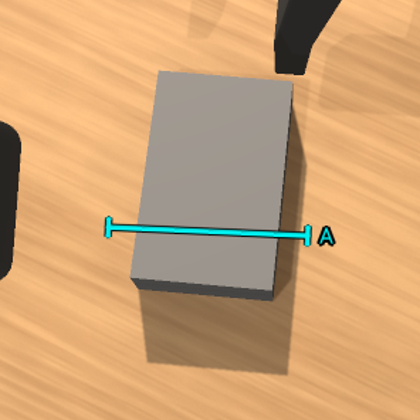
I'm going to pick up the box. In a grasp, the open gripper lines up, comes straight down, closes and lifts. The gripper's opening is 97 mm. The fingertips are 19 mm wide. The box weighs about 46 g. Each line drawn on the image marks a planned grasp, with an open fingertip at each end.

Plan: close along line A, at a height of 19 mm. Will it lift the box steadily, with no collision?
Yes.
